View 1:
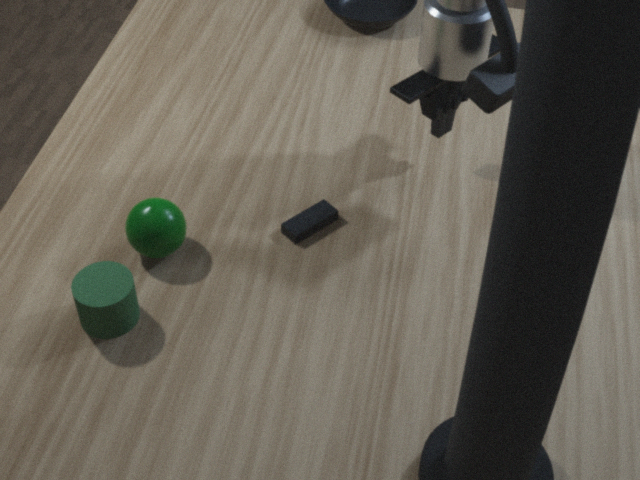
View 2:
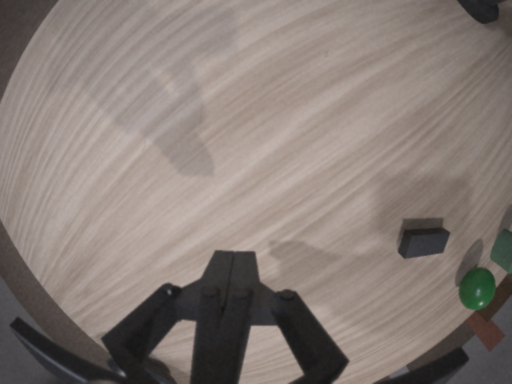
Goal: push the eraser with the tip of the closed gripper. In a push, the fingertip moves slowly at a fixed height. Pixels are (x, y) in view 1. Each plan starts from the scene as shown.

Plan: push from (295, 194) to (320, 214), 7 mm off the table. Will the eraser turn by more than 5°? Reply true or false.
true

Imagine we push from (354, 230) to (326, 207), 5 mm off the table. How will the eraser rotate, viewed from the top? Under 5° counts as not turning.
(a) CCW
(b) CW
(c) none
a

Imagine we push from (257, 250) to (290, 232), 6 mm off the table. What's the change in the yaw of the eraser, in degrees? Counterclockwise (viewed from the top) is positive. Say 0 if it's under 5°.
0

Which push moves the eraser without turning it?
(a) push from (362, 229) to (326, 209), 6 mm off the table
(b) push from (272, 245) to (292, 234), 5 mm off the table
(b)

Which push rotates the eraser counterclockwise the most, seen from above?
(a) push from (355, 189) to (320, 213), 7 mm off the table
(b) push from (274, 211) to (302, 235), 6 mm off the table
(b)
